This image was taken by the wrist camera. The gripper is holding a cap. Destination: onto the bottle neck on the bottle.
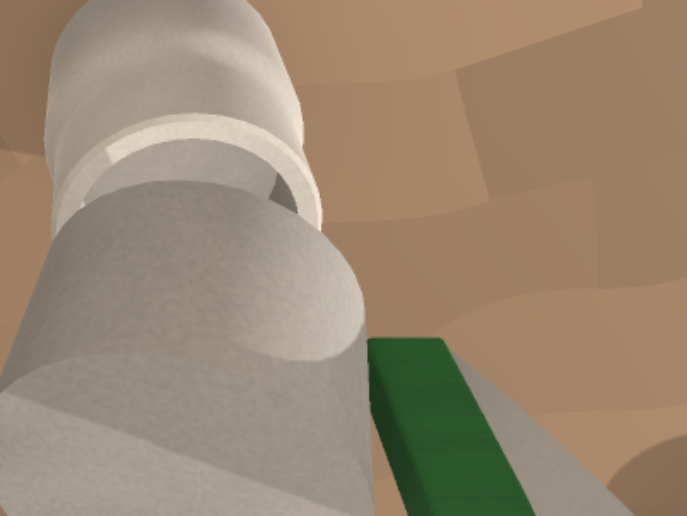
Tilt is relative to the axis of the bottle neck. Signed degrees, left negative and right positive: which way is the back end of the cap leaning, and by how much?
-14°
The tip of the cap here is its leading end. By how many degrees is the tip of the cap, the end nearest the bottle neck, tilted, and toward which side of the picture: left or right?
14° to the right
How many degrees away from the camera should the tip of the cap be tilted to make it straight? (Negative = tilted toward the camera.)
2°
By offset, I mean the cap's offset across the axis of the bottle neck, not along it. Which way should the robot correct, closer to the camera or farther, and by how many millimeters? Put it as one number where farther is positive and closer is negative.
-2.3 mm
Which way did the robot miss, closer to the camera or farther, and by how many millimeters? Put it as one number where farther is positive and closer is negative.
+2.3 mm
